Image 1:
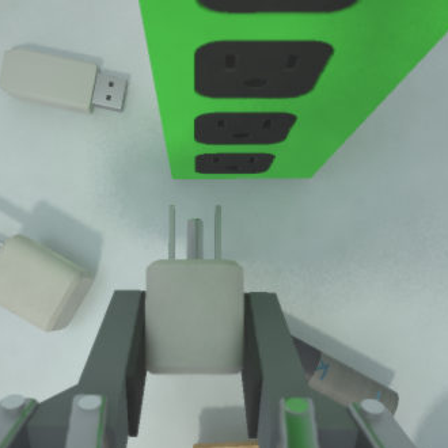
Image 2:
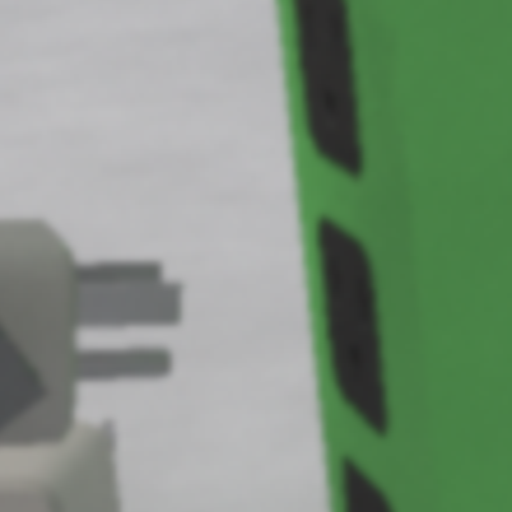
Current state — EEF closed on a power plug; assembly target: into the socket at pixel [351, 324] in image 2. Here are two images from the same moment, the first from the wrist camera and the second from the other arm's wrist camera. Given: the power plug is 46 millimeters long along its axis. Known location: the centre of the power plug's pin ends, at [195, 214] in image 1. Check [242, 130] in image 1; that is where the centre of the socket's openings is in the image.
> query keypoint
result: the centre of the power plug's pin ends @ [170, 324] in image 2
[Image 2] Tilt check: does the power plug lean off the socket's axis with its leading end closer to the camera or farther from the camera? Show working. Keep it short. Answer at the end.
If it were straight, the power plug would be seen about 79° from end-on
It's seen about 77° from end-on
Its back end leans 79 - 77 = 2° closer to the camera, so its leading end points farther from the camera
Answer: Farther
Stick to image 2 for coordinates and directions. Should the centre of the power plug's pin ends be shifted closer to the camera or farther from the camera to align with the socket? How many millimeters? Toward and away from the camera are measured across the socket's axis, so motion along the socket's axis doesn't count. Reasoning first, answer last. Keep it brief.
Image 2: leading end at [170, 324], socket at [351, 324]
Image 1: leading end at [195, 214], socket at [242, 130]
Let g be the gap along the axis, d the offset away from image 2's camera, and s the offset downward in image 2
s ≈ -5.2 mm
In image 2 it looks 26.6 mm out along the axis: 0.96 g + 0.27 d = 26.6
In image 1 it looks -13.8 mm across the axis (right is positive): -0.97 d + 0.23 s = -13.8
Solving: g = 24.1 mm, d = 13.0 mm
Answer: Closer, 13.0 mm
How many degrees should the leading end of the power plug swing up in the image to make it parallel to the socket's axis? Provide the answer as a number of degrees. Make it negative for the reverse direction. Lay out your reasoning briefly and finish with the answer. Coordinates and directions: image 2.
Leading end at [170, 324]
20 mm back along its center line: [36, 330]
If it were straight, that would be at [38, 350]
The difference has a component of 19.7 px up in the image
At about 6.79 px/mm, that's 19.7 / 6.79 = 2.9 mm
Its back end leans asin(2.9 / 20) = 8° that way, so its leading end points down in the image
Answer: 8
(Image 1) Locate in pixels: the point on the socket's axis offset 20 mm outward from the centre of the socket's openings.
[243, 200]
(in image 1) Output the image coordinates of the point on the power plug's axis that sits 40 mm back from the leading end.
[194, 353]
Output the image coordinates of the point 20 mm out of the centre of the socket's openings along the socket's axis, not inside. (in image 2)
[221, 350]
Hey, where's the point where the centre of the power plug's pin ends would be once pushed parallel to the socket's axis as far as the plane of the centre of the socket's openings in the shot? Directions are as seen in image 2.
[322, 294]
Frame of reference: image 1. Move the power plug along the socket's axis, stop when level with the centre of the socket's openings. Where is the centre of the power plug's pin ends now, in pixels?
[194, 129]
